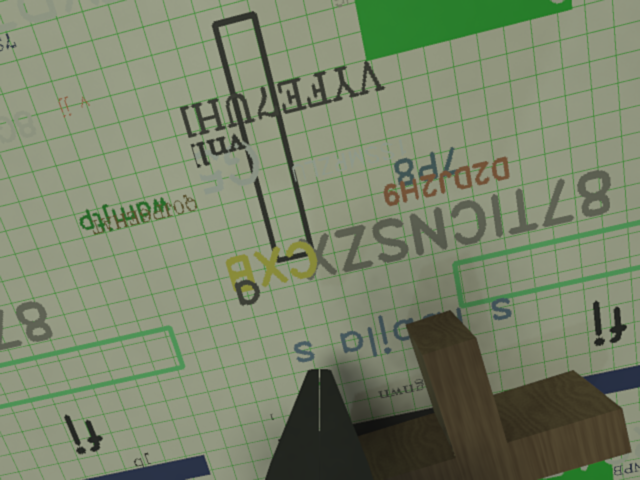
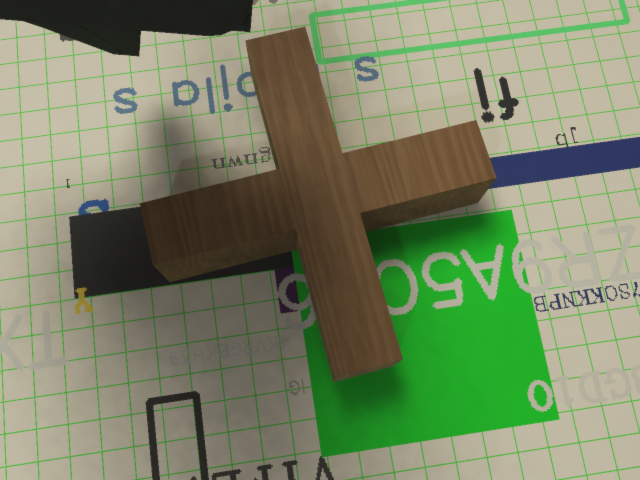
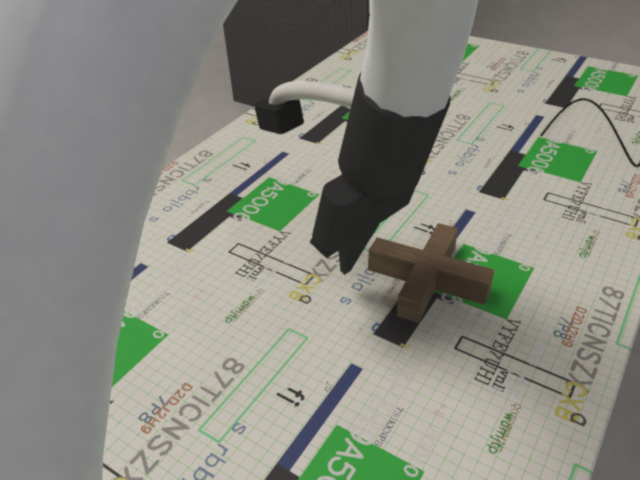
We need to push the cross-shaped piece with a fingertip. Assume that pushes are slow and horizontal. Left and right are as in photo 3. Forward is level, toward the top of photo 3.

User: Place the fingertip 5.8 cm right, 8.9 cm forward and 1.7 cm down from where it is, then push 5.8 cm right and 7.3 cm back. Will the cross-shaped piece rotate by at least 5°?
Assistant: Yes.
